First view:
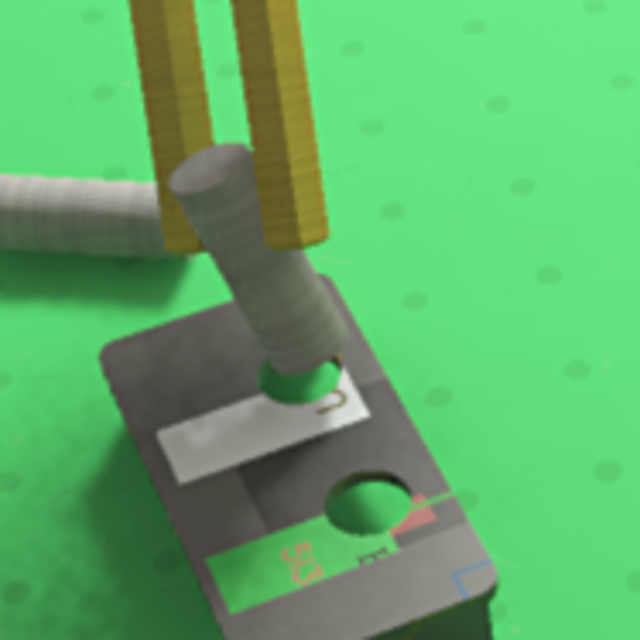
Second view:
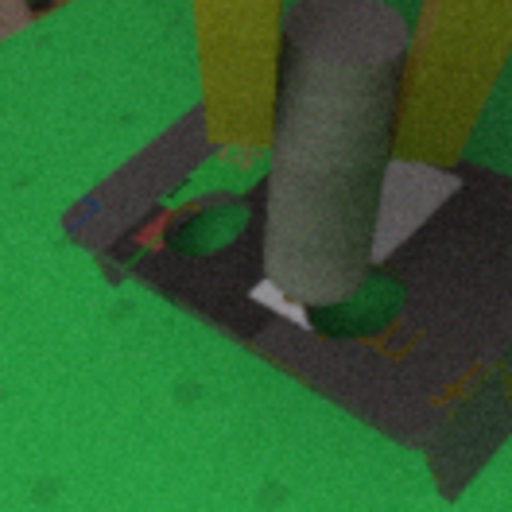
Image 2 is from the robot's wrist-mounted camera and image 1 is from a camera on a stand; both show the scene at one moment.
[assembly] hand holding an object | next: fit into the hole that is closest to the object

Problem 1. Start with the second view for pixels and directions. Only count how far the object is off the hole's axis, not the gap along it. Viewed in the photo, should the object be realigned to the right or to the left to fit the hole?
Right
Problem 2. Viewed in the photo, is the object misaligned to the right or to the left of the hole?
Left
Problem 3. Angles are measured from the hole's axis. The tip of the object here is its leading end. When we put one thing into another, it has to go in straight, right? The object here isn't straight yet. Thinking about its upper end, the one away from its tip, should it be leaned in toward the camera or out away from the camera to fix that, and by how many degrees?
Out away from the camera, 8 degrees.
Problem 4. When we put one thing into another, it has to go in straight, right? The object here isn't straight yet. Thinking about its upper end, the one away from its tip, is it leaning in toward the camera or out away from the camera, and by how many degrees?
In toward the camera, 8 degrees.
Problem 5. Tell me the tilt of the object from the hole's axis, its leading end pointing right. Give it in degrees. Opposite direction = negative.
-19
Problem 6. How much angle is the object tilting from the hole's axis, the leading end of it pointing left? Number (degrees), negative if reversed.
19
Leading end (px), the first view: (310, 348)
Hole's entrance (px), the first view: (299, 374)
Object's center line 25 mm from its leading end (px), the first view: (262, 262)
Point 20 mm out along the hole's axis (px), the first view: (287, 313)
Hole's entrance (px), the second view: (354, 299)
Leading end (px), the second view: (316, 264)
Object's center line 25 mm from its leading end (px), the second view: (329, 159)
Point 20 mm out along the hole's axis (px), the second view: (324, 220)
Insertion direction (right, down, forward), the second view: [0.28, 0.74, 0.61]
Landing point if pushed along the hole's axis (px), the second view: (331, 303)
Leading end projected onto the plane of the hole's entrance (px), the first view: (316, 379)
